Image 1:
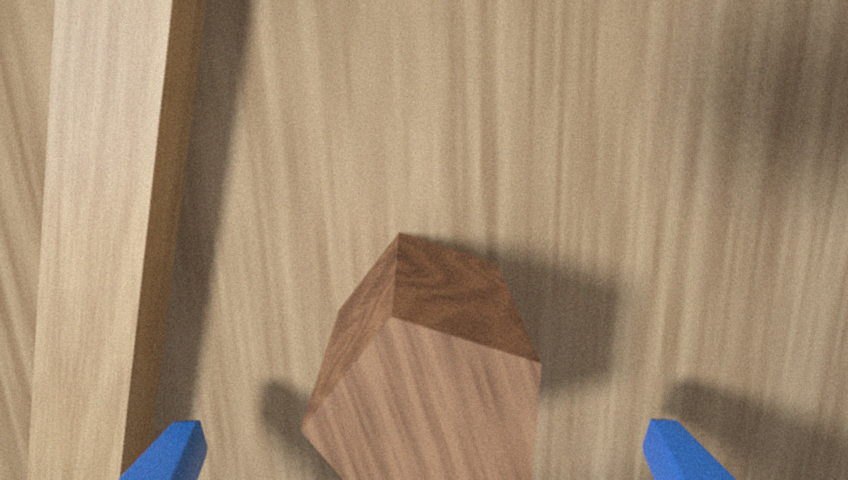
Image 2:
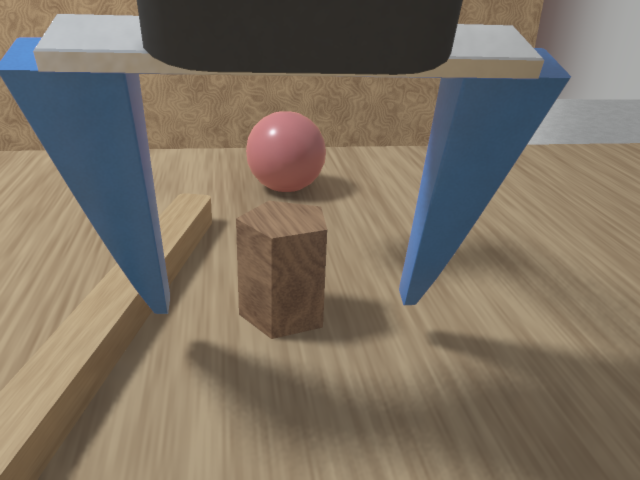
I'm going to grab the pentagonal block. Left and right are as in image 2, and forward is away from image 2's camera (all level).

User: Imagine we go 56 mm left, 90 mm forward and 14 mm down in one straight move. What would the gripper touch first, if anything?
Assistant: The hammer
